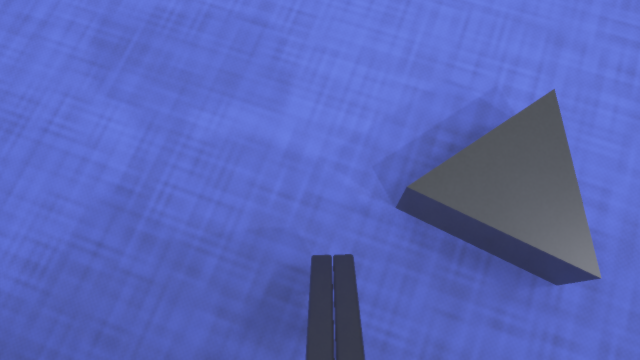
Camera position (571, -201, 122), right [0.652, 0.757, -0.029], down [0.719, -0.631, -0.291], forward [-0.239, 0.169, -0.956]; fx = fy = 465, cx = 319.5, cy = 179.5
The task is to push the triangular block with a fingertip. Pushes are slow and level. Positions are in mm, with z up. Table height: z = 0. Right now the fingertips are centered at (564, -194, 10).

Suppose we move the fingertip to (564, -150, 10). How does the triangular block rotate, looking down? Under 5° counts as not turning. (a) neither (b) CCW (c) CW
c
